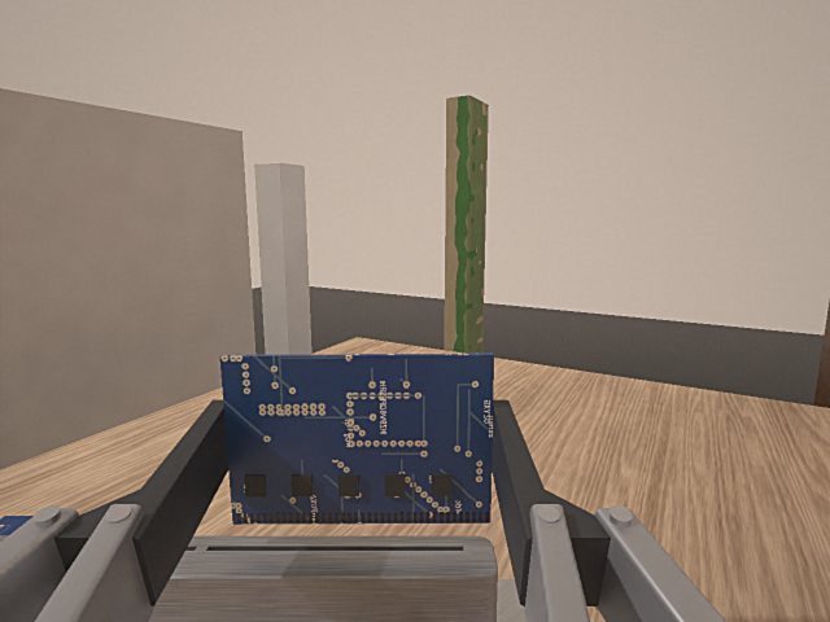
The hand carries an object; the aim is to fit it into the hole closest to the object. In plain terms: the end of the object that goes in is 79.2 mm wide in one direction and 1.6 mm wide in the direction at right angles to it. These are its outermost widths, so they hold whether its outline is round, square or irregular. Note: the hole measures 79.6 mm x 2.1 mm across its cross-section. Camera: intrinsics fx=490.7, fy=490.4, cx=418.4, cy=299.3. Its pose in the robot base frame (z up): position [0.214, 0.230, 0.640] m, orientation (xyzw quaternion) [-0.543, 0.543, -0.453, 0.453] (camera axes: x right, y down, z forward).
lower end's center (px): (362, 522)
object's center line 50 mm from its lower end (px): (357, 366)
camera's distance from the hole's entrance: 17.3 cm
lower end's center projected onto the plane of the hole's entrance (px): (362, 547)

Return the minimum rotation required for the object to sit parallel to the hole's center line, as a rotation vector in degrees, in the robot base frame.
[0, -1, 0]

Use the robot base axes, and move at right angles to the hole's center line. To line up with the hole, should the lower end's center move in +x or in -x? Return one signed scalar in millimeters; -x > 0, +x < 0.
0.5

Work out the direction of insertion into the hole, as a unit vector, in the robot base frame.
[0.00, 0.00, -1.00]

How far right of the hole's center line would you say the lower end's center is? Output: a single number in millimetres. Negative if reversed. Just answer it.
8.3

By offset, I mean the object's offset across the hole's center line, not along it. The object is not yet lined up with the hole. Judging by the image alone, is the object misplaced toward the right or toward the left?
Toward the right

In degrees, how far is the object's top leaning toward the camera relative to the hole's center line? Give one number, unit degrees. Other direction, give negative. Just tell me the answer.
-1
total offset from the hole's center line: 8.4 mm
